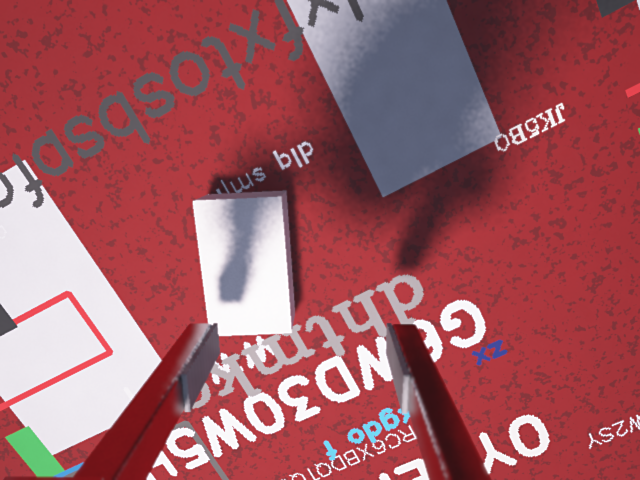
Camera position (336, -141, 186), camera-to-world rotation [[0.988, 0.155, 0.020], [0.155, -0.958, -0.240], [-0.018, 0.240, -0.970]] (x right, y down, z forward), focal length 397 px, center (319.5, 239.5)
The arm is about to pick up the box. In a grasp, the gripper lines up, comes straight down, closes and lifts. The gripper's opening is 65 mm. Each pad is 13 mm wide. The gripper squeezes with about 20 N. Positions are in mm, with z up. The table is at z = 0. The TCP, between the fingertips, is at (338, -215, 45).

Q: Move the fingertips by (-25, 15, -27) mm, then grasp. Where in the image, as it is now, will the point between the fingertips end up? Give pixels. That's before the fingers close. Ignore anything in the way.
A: (254, 269)

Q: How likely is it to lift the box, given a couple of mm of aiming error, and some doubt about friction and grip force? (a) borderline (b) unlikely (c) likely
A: c

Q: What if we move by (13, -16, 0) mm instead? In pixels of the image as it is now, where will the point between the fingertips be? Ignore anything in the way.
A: (327, 379)

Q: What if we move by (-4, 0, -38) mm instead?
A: (299, 298)

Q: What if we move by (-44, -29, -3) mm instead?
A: (187, 382)

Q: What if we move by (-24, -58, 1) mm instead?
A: (225, 453)

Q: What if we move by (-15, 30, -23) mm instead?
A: (281, 244)

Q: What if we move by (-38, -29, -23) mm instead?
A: (214, 358)

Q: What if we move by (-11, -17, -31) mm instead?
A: (279, 334)
